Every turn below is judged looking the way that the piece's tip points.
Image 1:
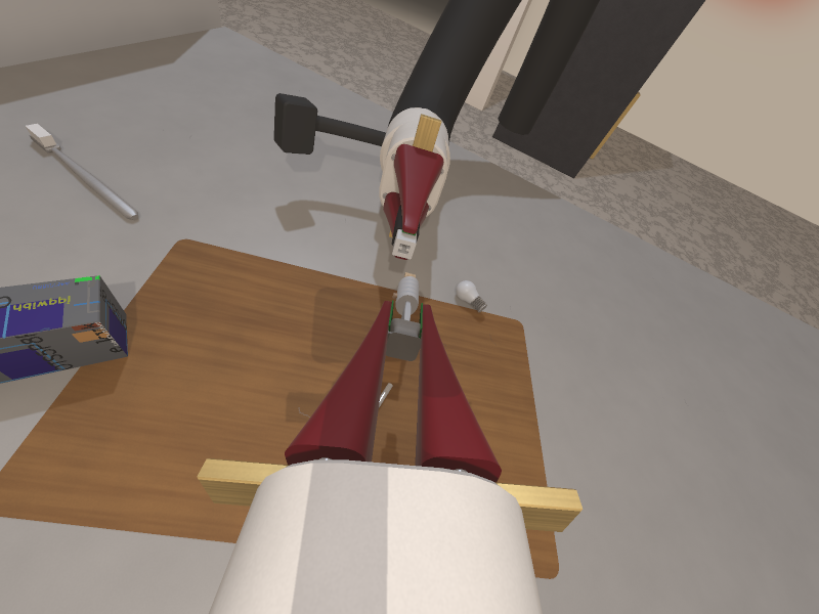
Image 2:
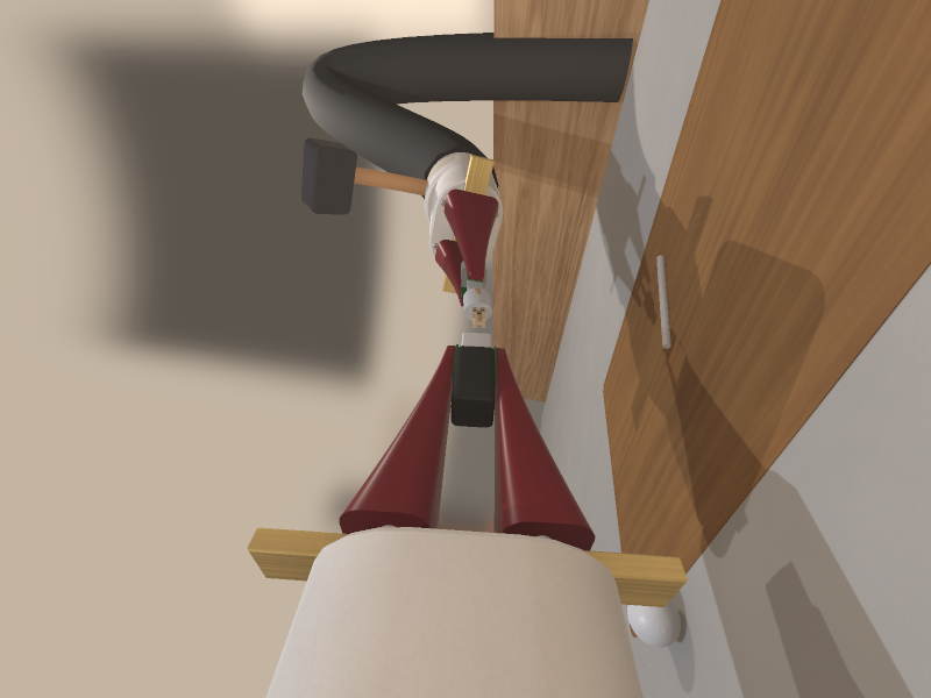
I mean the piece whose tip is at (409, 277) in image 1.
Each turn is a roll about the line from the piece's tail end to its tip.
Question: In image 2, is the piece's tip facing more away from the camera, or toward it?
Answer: toward
